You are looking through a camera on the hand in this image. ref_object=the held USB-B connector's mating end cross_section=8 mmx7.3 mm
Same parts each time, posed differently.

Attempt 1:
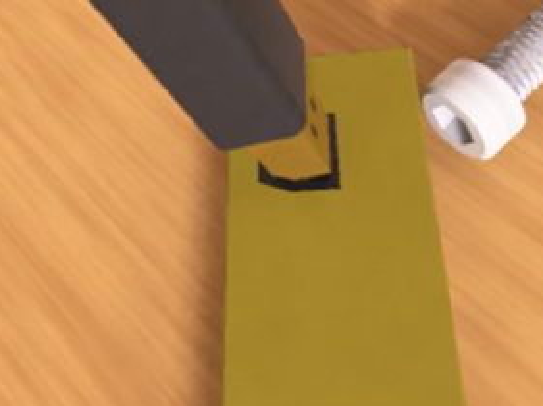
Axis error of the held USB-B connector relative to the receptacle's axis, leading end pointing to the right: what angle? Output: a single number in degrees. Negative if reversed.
+13
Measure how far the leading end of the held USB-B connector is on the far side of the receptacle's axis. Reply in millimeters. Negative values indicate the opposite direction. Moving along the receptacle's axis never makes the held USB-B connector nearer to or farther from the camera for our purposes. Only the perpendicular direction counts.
-1.8
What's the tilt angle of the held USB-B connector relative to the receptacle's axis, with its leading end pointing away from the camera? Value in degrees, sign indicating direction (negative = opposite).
-6
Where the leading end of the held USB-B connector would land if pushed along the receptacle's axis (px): [304, 164]

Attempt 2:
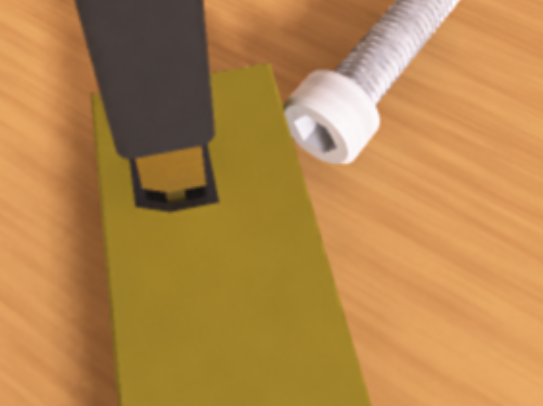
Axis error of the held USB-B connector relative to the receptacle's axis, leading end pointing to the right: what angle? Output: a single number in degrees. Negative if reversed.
0
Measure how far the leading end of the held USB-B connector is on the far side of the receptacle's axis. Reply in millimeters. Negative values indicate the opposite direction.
0.0
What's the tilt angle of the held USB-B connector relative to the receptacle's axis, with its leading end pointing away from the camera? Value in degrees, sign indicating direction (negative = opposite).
0
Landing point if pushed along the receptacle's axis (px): [172, 172]

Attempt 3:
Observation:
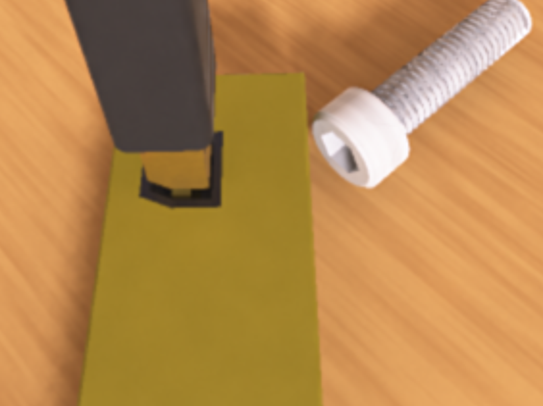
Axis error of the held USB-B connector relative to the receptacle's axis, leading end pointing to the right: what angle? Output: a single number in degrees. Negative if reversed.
0
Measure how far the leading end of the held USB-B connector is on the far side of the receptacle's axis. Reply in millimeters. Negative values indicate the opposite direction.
0.0
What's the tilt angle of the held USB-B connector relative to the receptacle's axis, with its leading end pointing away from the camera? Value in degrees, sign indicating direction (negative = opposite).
0
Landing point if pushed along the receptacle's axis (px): [182, 168]

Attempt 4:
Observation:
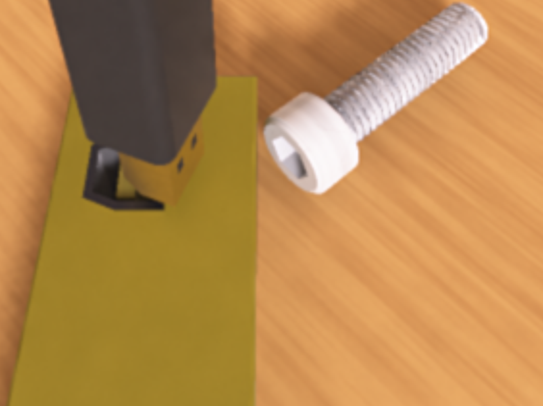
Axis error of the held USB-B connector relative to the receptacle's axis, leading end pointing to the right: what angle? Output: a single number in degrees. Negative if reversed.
-1
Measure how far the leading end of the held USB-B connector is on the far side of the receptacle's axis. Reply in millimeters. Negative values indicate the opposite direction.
-2.2
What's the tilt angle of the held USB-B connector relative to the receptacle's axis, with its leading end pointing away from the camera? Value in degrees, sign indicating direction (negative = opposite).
-2
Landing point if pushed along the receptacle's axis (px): [164, 176]

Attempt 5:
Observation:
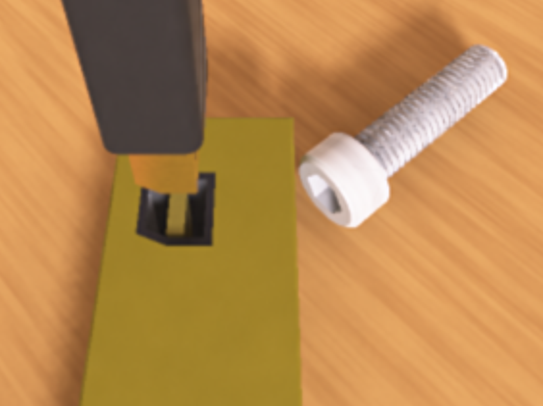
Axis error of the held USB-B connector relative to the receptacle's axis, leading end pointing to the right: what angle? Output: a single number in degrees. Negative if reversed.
0
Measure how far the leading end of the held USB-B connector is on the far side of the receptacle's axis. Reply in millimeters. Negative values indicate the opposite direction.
0.0
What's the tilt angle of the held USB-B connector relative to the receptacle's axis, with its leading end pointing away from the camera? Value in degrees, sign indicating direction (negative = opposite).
0
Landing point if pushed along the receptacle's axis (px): [176, 208]
